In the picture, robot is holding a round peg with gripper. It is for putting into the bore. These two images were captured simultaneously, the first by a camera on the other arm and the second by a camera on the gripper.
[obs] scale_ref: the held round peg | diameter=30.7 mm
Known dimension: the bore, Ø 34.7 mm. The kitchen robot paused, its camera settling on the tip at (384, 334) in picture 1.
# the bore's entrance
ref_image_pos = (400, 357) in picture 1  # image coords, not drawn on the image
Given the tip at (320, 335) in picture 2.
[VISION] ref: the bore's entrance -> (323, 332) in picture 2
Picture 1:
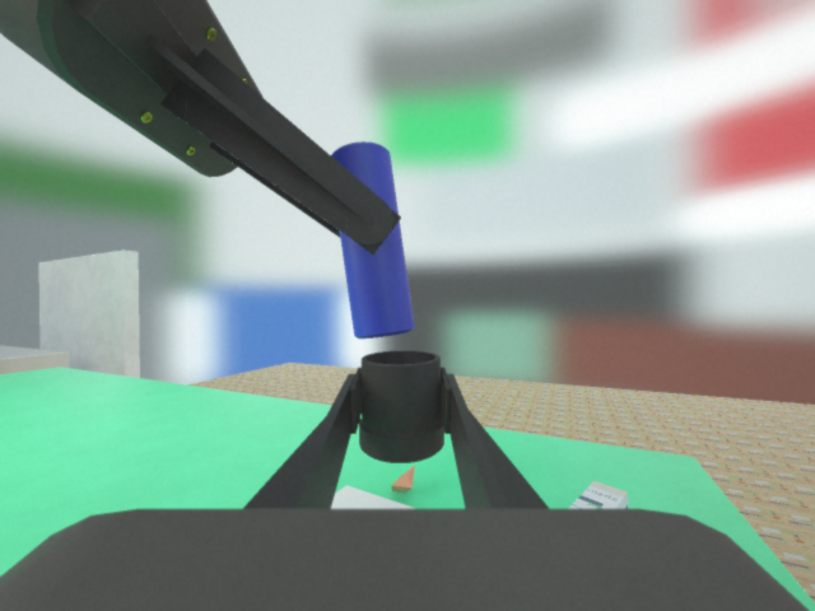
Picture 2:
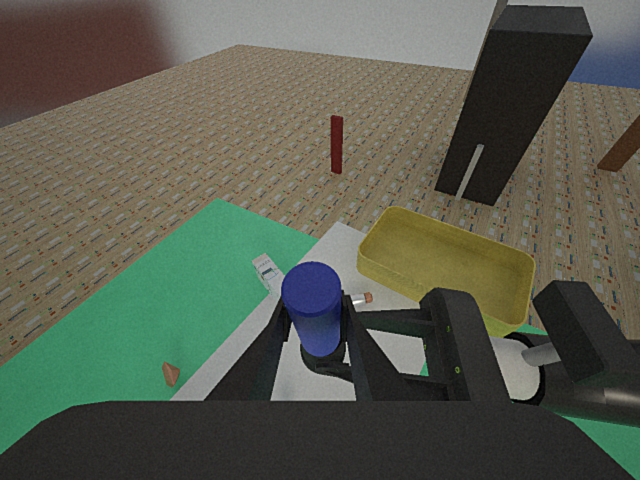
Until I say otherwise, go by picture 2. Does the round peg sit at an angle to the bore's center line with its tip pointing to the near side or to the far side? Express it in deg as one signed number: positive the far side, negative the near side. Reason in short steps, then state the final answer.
If it were straight, the round peg would be seen about 22° from end-on
It's seen about 15° from end-on
Its back end leans 22 - 15 = 7° to the near side, so its tip points to the far side
Final answer: 7
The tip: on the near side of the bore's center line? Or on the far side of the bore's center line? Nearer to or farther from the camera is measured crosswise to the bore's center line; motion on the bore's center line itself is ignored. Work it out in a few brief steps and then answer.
Picture 2: tip at (320, 335), bore at (323, 332)
Picture 1: tip at (384, 334), bore at (400, 357)
Let g be the gap along the axis, d the offset away from picture 2's camera, and s the offset to the right in picture 2
s ≈ -2.5 mm
In picture 2 it looks -2.8 mm out along the axis: 0.38 g + 0.92 d + 0.01 s = -2.8
In picture 1 it looks 11.4 mm out along the axis: 0.98 g + 0.01 d - 0.19 s = 11.4
Solving: g = 11.2 mm, d = -7.7 mm
Final answer: near side
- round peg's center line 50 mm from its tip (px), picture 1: (371, 236)
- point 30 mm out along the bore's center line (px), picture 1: (400, 296)
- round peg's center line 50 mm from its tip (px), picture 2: (316, 314)
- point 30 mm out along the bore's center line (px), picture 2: (323, 315)
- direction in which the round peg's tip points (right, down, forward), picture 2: [0.05, 0.57, 0.82]
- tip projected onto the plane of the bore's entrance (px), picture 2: (320, 341)
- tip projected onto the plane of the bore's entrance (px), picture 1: (385, 356)
